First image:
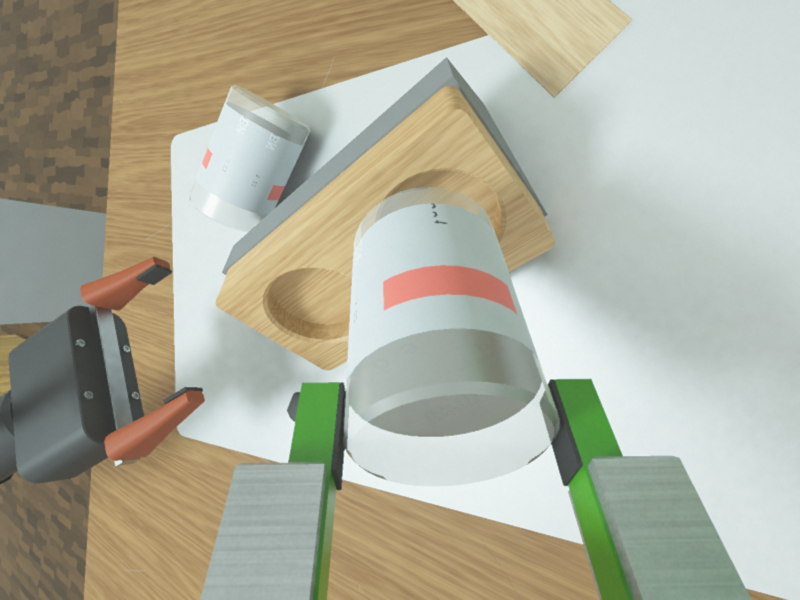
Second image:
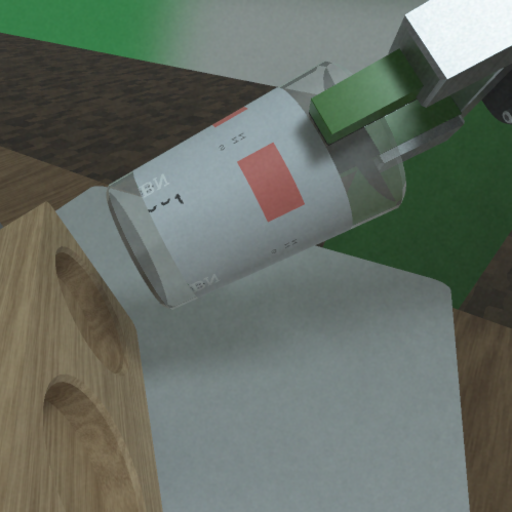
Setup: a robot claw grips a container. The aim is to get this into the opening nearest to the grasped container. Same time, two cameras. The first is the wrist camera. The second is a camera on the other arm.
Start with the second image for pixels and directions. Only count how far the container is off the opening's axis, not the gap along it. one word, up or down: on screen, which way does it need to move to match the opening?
down

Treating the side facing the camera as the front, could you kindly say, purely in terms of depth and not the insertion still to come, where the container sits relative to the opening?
In front of it
